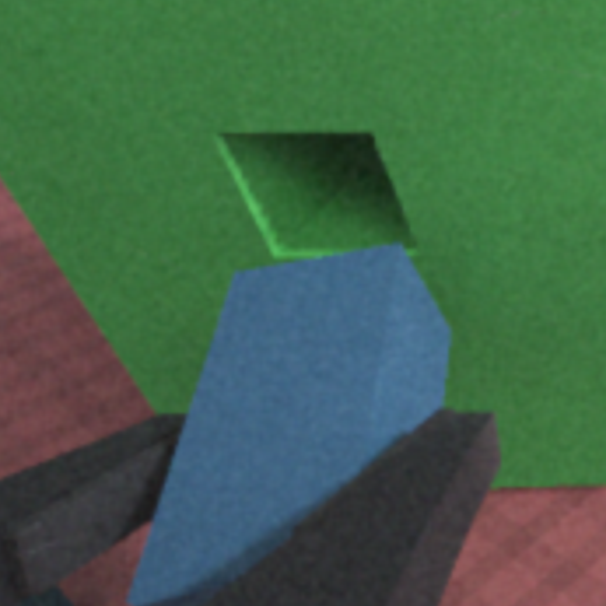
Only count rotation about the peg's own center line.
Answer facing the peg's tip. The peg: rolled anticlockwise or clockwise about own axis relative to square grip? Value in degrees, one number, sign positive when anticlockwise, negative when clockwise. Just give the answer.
2
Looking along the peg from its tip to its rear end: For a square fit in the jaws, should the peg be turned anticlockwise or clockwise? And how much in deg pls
clockwise, 2°
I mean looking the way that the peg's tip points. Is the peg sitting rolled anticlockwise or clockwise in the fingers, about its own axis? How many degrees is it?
clockwise, 2°
